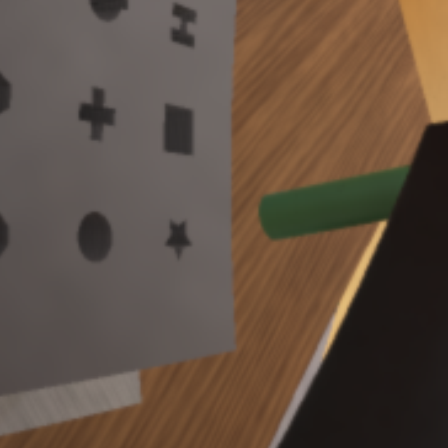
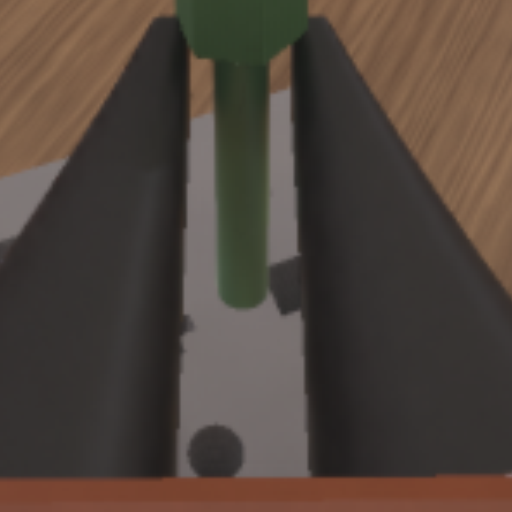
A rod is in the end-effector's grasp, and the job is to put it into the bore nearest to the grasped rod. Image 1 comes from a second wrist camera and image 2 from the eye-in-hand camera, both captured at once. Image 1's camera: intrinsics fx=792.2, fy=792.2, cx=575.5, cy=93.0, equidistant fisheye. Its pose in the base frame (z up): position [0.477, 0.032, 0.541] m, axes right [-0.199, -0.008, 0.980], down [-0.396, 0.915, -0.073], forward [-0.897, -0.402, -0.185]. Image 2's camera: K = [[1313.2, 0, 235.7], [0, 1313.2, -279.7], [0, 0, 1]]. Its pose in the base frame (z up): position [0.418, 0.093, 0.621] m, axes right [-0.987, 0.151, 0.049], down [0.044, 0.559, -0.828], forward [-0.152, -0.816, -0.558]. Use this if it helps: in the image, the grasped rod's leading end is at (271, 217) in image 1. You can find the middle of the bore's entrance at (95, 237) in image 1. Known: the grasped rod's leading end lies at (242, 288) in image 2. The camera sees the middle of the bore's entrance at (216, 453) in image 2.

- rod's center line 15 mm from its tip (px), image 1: (379, 196)
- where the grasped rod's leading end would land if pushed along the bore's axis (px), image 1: (110, 216)
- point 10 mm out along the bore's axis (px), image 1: (147, 238)
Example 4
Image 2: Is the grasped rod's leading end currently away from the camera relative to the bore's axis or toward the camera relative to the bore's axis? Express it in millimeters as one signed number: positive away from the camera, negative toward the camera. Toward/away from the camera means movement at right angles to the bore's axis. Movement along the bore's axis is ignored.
4.0
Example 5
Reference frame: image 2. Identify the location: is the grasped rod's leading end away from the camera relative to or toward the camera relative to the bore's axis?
away
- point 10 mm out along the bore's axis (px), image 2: (219, 408)
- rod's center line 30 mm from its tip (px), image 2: (241, 78)
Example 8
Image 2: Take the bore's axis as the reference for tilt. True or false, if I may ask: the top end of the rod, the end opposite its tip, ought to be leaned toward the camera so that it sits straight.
True
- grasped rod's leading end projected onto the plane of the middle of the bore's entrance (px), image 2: (231, 421)
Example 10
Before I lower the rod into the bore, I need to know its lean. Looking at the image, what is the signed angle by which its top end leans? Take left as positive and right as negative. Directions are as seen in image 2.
4°
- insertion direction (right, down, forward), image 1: [-0.98, 0.07, 0.19]
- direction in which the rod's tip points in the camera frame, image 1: [-0.96, 0.22, 0.16]
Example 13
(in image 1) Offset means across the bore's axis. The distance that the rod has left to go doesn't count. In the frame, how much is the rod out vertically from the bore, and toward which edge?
2.8 mm, toward the top edge
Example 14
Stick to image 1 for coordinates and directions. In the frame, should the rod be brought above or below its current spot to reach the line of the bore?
Below
